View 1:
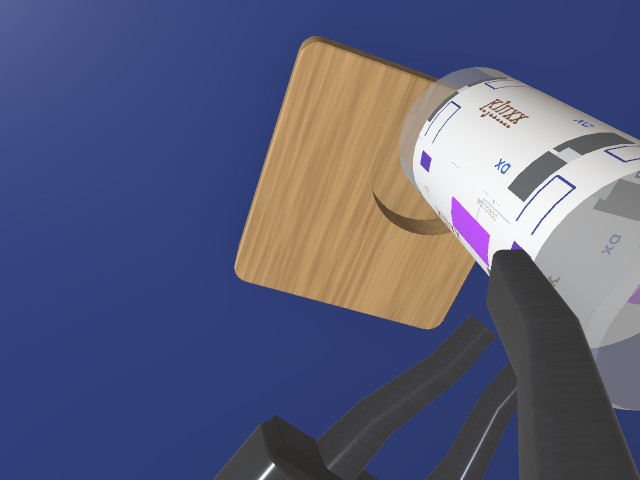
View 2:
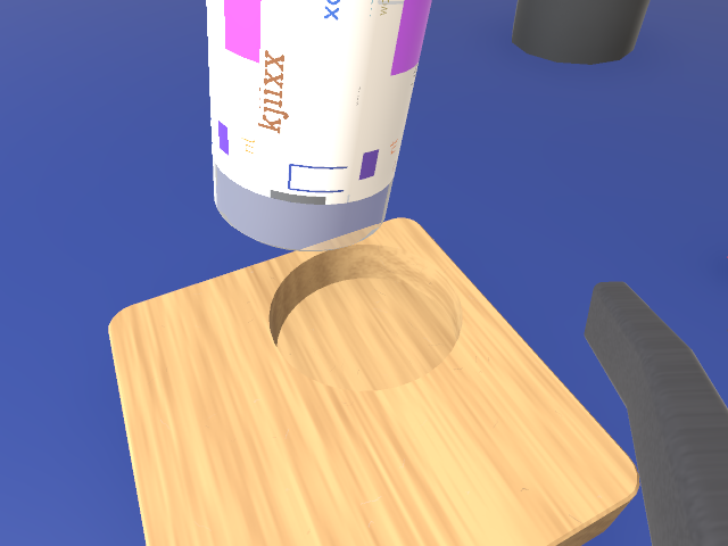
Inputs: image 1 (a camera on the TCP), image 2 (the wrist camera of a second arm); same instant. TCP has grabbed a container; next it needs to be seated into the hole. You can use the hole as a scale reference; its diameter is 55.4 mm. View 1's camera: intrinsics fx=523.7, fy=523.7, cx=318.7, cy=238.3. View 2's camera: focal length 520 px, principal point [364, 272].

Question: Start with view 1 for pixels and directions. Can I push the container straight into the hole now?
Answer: No. Tilt the container's rear end 10.2 deg left and 3.8 deg toward the top of the picture, pivoting on its leading end. Shift the container 24.0 mm toward the bottom of the picture. Then guide it straight in.
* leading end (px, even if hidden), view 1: [462, 135]
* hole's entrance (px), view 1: [438, 175]
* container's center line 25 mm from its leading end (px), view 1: [497, 163]
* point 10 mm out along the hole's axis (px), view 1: [444, 184]
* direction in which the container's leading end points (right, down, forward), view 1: [-0.21, -0.51, 0.83]
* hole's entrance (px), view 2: [365, 308]
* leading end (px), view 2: [301, 203]
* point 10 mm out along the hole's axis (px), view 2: [364, 284]
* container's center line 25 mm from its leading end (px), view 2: [309, 118]
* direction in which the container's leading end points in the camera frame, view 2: [-0.15, 0.76, 0.64]
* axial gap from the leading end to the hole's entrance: 25.1 mm
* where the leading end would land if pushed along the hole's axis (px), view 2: [310, 268]
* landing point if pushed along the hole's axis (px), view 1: [444, 116]
